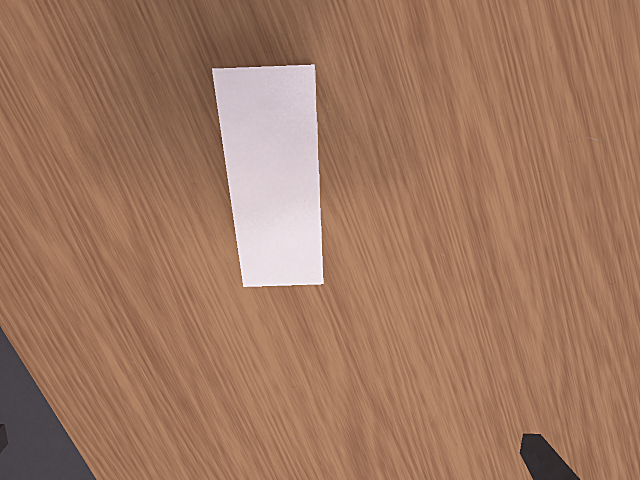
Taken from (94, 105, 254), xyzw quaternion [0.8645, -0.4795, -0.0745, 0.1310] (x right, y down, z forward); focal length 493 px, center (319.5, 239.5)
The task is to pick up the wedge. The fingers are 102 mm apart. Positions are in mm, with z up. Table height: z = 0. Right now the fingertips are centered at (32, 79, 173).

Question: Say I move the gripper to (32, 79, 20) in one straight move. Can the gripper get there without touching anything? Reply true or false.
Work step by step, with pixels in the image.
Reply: Path of the gripper's tip: (264, 438) to (298, 227)
Height above the table: 173 mm to 20 mm
Nothing is in the way.
Answer: true
